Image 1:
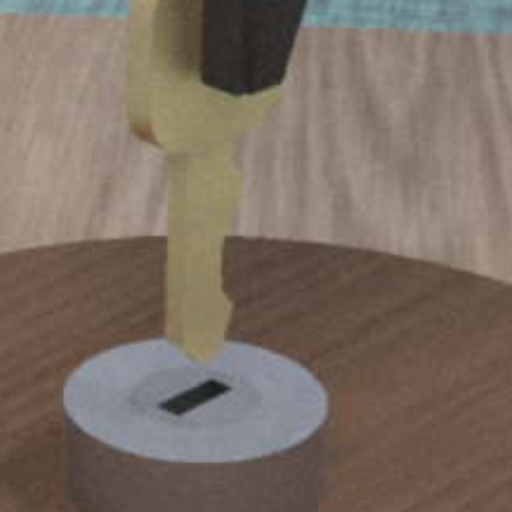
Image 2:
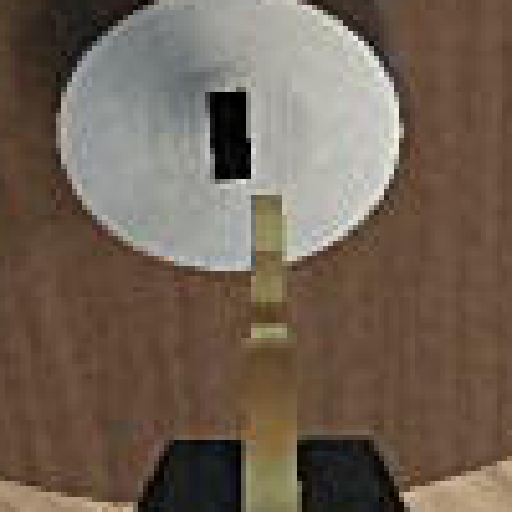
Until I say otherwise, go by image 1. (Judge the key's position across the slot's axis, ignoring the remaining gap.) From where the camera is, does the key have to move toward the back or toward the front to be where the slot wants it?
back
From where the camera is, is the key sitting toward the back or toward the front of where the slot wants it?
front
